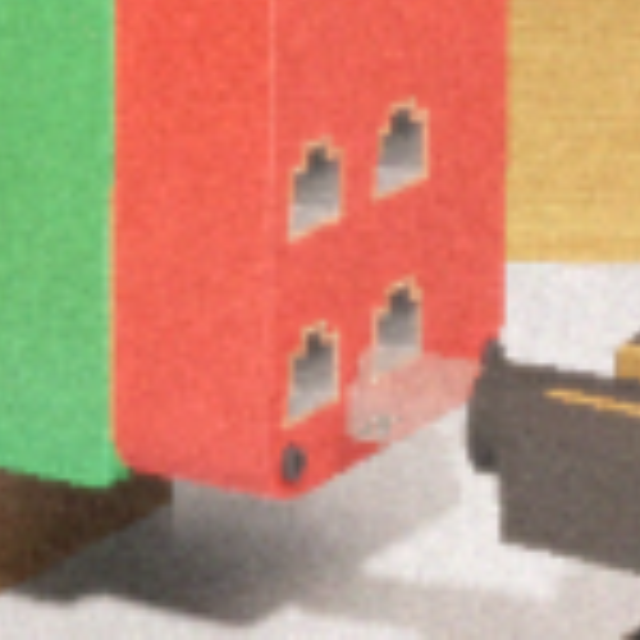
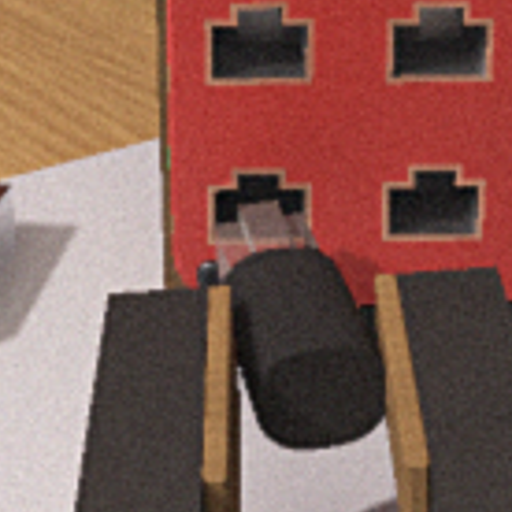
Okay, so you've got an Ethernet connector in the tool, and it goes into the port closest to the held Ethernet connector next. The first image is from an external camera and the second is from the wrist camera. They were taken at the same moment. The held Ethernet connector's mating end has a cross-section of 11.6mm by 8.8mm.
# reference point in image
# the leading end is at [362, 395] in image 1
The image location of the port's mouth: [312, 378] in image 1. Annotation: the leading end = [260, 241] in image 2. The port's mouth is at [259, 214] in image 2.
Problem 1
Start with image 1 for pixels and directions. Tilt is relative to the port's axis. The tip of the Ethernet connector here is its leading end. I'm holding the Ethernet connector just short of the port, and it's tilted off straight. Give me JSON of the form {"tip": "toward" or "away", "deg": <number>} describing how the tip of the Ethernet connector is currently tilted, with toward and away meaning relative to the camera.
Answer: {"tip": "toward", "deg": 7}
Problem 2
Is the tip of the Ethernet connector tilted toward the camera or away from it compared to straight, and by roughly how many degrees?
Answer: Toward the camera, 7°
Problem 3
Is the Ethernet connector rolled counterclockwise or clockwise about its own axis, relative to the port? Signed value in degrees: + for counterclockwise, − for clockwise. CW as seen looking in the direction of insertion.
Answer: 4
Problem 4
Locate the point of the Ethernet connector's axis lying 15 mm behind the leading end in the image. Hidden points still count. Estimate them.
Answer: [483, 415]
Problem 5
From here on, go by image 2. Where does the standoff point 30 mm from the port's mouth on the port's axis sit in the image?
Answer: [269, 318]
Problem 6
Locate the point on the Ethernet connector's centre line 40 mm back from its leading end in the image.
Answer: [321, 394]
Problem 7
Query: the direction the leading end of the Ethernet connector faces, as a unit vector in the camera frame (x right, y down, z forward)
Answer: [-0.24, -0.44, 0.87]
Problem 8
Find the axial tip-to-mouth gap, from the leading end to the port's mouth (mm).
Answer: 7 mm
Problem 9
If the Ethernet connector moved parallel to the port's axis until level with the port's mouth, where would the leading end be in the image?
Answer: [258, 220]
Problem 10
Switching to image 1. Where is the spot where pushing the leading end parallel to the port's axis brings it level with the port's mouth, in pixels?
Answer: [311, 385]
